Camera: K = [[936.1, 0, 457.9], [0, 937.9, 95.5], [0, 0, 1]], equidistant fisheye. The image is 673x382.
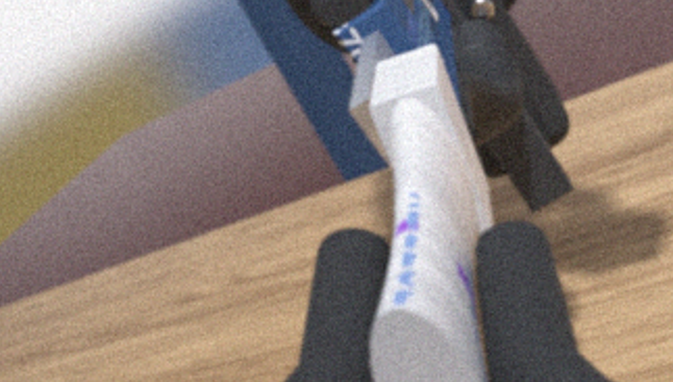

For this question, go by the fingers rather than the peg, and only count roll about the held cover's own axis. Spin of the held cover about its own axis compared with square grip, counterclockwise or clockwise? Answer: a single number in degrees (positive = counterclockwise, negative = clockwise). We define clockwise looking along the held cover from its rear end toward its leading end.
17
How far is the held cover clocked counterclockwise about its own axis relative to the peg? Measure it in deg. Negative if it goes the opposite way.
-13
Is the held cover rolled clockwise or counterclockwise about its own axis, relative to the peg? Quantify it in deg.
13° clockwise
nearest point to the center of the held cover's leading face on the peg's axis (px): [393, 153]
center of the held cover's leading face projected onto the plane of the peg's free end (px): [433, 125]
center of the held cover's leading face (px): [433, 126]
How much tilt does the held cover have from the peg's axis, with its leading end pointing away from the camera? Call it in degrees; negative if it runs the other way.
0
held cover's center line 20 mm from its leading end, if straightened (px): [437, 212]
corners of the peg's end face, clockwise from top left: [349, 110], [368, 98], [436, 193], [417, 204]
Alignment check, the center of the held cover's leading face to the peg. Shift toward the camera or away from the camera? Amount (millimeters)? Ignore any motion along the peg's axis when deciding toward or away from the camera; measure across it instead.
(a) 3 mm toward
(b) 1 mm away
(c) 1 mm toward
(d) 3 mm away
d
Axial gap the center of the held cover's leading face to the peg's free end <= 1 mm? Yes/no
yes
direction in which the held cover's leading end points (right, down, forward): [-0.03, -0.35, 0.94]
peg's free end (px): [393, 152]
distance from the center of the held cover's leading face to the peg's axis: 5 mm
